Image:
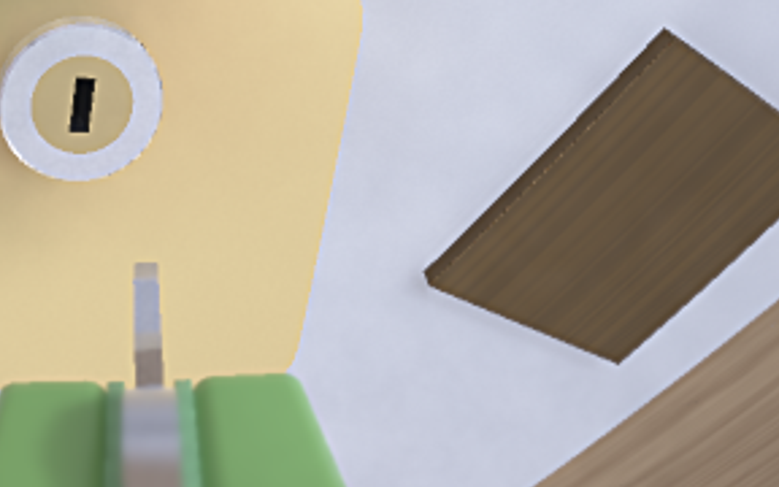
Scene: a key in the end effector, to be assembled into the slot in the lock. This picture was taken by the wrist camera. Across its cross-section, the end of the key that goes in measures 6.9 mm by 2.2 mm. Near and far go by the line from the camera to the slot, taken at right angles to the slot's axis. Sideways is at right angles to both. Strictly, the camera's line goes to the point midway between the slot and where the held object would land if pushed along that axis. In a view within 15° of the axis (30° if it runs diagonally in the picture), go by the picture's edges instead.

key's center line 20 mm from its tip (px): (149, 395)
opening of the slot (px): (82, 105)

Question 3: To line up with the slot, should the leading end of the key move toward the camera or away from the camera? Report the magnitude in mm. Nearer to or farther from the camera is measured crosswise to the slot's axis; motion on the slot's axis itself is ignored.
1 mm toward
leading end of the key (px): (145, 272)
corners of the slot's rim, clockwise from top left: (75, 76), (95, 78), (88, 133), (68, 131)
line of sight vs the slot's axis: 20.7°
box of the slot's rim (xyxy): [68, 76, 95, 133]
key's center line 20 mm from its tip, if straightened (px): (195, 382)

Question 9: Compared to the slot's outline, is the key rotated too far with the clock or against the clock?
against

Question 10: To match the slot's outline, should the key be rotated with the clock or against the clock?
with
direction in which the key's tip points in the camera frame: [-0.01, -0.38, 0.93]

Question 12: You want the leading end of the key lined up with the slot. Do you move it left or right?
right

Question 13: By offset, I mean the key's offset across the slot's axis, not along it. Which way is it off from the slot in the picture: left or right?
Left
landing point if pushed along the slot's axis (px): (73, 114)
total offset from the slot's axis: 2 mm
